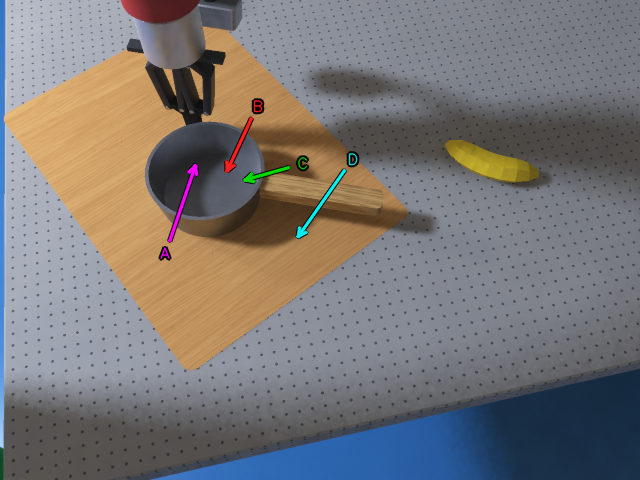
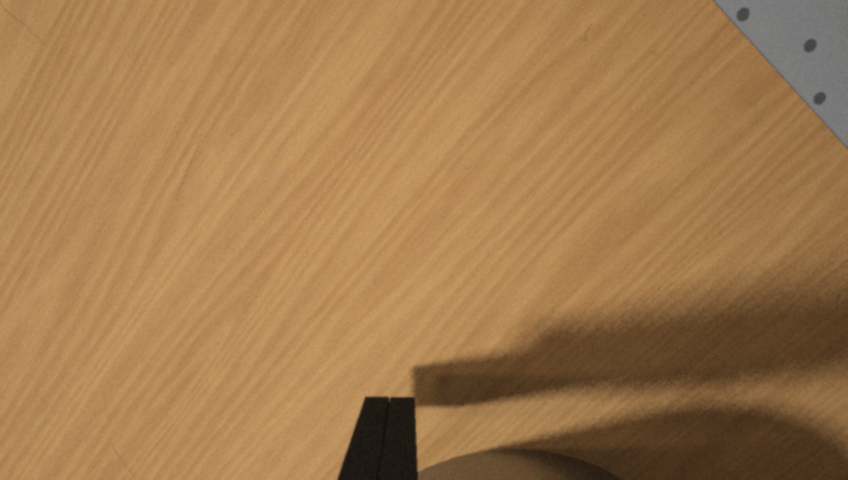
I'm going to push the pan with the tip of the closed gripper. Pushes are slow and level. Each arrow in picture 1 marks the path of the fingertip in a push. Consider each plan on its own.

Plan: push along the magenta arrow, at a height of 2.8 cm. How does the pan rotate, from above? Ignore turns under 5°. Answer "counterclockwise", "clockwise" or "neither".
clockwise

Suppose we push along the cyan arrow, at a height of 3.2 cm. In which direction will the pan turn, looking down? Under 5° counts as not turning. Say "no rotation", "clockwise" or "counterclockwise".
clockwise
